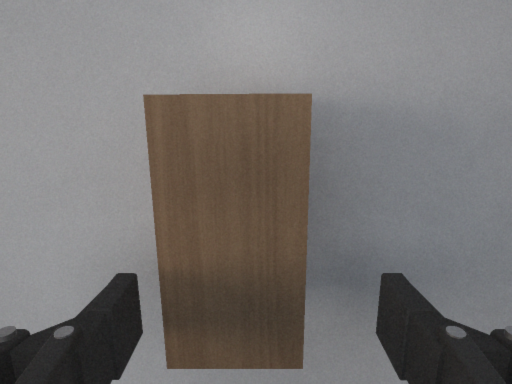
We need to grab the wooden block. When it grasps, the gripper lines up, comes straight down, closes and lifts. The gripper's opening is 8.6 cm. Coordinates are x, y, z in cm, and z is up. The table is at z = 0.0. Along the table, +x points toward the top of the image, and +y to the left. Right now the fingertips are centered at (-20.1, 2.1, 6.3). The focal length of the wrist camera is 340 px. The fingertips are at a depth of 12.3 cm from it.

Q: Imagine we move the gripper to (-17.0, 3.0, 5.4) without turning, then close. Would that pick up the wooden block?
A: Yes

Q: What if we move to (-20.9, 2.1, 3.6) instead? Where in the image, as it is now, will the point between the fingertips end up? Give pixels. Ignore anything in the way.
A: (258, 285)

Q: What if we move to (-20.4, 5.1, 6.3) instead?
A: (178, 310)

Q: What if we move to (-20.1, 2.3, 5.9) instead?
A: (253, 298)
